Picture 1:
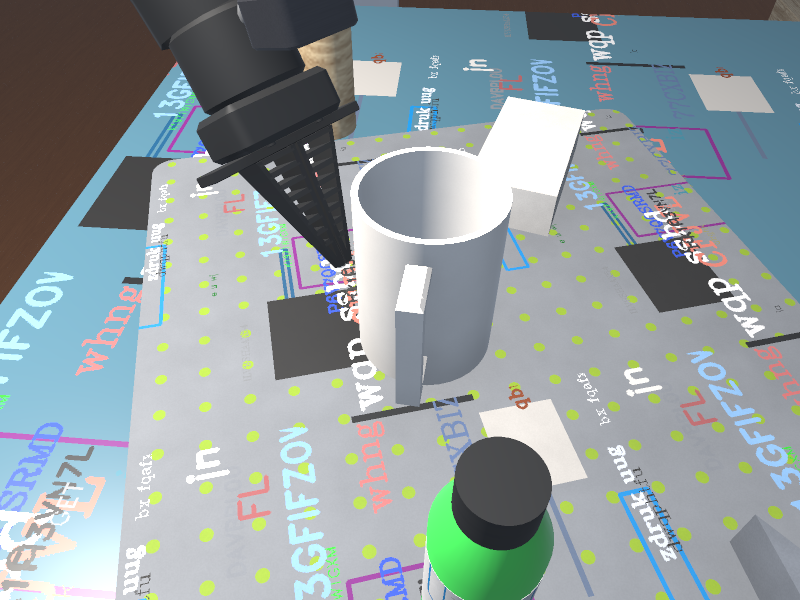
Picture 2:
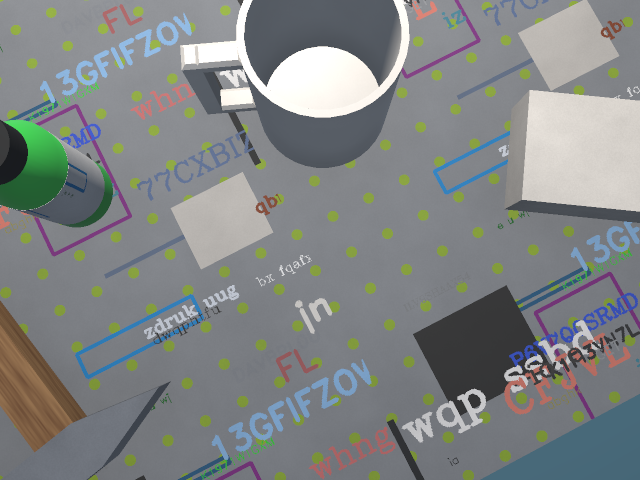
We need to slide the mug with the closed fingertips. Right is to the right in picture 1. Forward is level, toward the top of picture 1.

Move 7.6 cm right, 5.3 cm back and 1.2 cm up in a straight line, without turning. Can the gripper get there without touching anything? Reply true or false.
false
